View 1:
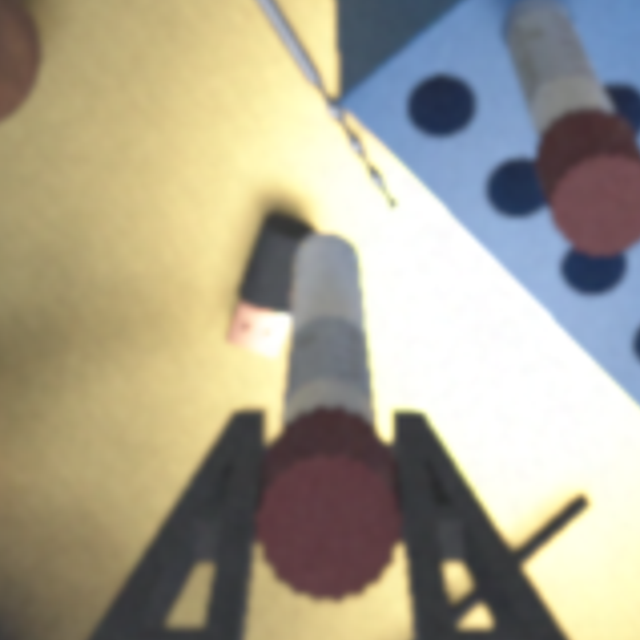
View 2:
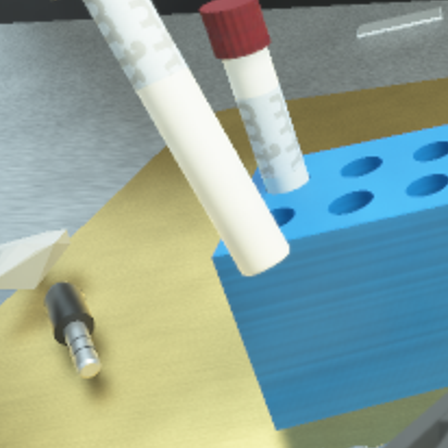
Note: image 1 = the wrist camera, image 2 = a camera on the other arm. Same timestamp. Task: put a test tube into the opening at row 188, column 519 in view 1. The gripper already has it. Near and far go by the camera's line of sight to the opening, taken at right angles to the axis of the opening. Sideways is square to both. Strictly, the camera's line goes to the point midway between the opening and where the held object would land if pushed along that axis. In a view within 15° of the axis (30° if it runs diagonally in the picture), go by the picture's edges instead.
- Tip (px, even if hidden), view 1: (329, 263)
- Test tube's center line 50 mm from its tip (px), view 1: (329, 353)
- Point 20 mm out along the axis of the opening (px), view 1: (536, 249)
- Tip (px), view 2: (267, 263)
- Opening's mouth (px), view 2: (350, 202)
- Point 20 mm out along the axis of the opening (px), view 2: (331, 140)
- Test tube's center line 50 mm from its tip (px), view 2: (166, 86)
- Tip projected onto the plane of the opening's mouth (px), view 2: (274, 281)
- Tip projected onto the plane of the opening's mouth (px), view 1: (328, 246)
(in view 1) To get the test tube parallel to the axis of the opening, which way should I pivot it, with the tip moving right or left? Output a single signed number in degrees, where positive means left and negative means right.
-2
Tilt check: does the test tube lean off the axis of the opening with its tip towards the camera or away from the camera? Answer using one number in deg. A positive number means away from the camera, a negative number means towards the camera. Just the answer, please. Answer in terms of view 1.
18
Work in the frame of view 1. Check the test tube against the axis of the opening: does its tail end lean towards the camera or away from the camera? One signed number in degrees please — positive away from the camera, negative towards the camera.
-18
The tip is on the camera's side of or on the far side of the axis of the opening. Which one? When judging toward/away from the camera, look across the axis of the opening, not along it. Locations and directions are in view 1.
Far side
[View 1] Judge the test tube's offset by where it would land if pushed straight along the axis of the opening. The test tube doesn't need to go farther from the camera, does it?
No, it doesn't.
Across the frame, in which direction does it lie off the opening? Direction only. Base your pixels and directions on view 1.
left
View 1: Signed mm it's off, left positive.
35.1 mm
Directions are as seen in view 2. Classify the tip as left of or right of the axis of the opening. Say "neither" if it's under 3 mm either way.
Left
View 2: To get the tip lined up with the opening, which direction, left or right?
Right
